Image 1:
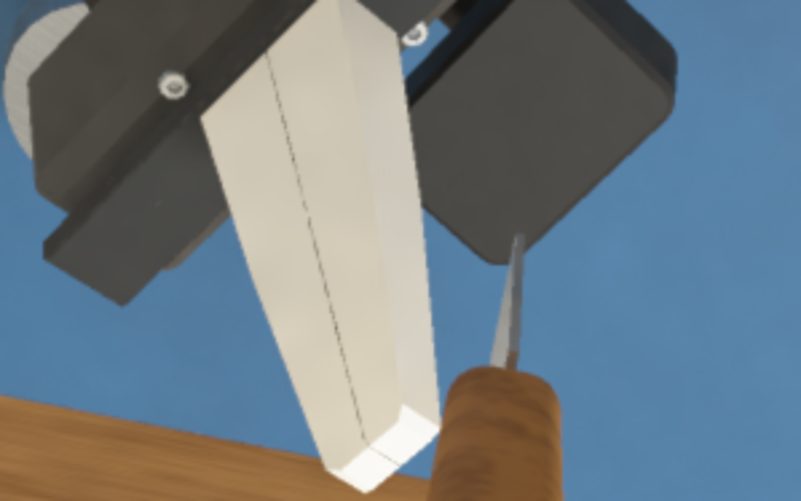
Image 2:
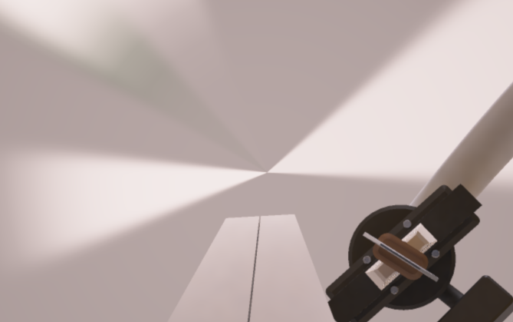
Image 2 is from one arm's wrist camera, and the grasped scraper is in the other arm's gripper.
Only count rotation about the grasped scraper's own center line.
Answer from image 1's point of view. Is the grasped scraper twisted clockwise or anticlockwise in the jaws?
clockwise
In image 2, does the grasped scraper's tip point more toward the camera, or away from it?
toward
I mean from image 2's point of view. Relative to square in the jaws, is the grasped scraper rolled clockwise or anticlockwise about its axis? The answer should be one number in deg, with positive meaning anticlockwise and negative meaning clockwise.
+15
